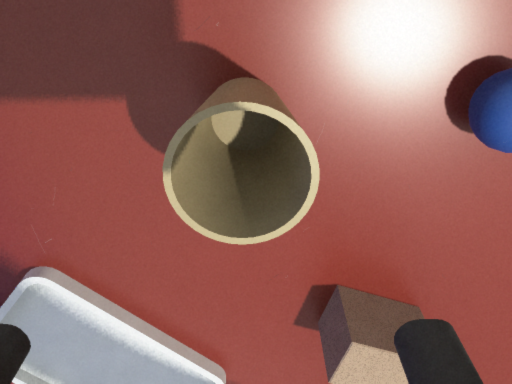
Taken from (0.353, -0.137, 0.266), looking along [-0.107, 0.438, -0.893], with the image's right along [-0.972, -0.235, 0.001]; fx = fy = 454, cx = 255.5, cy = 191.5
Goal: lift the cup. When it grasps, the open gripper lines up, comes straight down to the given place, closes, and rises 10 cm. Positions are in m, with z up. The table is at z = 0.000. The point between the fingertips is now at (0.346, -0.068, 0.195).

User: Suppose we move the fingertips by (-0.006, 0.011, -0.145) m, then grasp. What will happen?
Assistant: It's held firmly, and lifts cleanly.

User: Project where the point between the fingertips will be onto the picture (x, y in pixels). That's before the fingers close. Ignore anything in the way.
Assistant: (244, 143)

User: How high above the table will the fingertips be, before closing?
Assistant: 0.049 m

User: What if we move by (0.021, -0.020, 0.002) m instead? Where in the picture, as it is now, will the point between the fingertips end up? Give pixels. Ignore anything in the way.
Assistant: (120, 240)

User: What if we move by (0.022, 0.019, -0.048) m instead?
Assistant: (145, 255)

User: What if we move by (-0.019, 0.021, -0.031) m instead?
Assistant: (272, 321)

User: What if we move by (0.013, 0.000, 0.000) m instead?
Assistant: (151, 324)

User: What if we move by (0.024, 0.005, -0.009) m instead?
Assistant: (107, 304)

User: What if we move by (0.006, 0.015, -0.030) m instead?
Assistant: (189, 293)

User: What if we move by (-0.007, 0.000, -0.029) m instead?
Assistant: (245, 262)
